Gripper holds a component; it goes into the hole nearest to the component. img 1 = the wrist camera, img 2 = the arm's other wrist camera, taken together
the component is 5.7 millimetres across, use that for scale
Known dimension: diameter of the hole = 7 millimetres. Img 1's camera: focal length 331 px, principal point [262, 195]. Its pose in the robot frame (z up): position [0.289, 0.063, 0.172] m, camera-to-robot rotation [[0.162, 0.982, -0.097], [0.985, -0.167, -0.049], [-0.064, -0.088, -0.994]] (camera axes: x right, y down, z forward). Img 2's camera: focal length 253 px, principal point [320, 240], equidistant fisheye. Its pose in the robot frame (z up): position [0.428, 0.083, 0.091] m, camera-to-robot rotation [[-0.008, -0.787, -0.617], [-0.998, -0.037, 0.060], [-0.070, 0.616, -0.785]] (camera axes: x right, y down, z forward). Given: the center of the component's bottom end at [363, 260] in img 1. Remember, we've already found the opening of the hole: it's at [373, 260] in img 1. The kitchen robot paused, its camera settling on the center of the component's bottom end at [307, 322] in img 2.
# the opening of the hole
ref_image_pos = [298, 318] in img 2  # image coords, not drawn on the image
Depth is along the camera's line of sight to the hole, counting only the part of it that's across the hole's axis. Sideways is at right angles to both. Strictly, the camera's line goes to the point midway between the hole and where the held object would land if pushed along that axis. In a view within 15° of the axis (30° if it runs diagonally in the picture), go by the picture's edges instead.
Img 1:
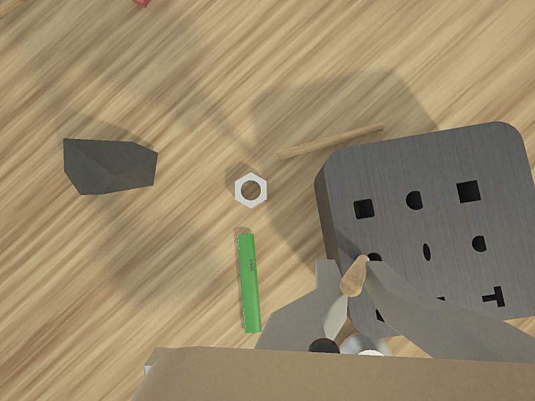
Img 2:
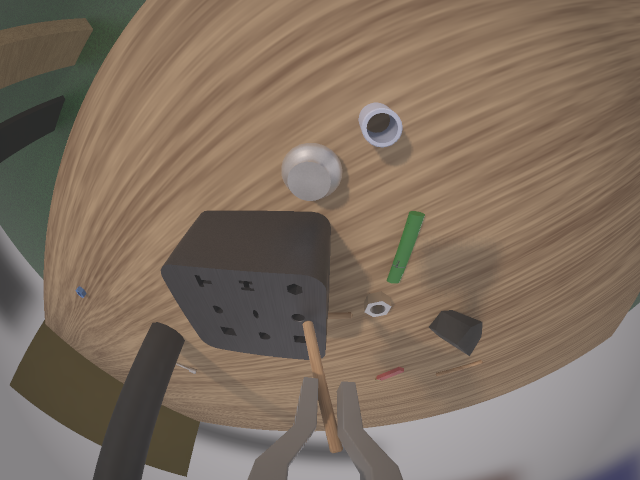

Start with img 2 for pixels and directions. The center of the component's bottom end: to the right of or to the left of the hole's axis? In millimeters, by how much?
5 mm right

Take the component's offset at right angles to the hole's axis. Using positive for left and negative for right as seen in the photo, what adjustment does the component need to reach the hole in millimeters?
+5 mm

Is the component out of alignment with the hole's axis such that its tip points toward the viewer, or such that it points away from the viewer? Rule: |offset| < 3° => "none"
none

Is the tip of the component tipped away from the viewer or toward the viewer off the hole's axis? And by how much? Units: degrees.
1° toward

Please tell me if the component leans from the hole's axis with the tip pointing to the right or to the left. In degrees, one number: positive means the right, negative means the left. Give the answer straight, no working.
-16

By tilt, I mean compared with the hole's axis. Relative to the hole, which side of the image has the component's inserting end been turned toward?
Left
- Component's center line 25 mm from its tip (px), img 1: [360, 266]
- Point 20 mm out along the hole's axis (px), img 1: [387, 265]
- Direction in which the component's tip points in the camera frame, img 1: [0.33, 0.09, 0.94]
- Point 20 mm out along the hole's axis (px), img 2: [293, 350]
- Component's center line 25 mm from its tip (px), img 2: [316, 364]
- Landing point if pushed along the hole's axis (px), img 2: [307, 319]
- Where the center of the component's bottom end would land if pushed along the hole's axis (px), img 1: [362, 260]
